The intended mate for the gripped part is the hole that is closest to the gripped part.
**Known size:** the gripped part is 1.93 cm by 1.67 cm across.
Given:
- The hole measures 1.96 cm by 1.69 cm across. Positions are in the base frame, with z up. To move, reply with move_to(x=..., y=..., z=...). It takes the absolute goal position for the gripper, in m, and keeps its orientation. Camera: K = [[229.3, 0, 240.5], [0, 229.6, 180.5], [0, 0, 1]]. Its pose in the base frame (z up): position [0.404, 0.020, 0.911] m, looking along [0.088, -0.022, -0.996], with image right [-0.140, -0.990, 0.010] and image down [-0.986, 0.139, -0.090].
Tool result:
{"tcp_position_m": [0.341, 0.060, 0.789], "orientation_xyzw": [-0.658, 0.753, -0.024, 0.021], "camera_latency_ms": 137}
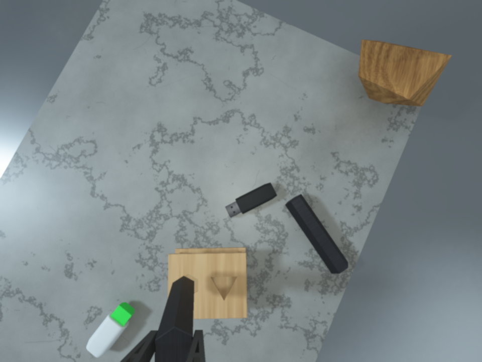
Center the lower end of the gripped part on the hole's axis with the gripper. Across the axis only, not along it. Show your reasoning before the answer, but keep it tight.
Now at [0.341, 0.060, 0.789]
Move by [-0.004, 0.000, 0.000]
x: 0.341 - 0.004 = 0.337
y: 0.060 + 0.000 = 0.060
z: 0.789 + 0.000 = 0.789
Answer: move_to(x=0.337, y=0.060, z=0.789)
